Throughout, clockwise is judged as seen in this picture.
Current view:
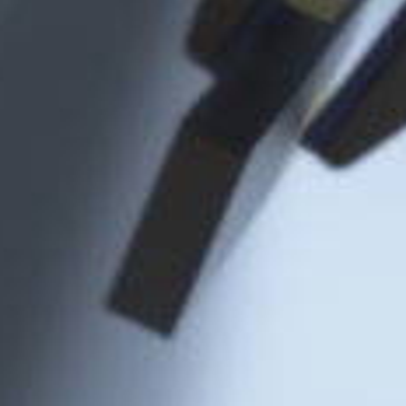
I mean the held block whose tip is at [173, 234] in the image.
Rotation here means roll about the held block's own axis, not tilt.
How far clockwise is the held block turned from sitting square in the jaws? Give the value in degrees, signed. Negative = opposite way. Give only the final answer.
-14

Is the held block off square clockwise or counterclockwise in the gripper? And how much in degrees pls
14° counterclockwise
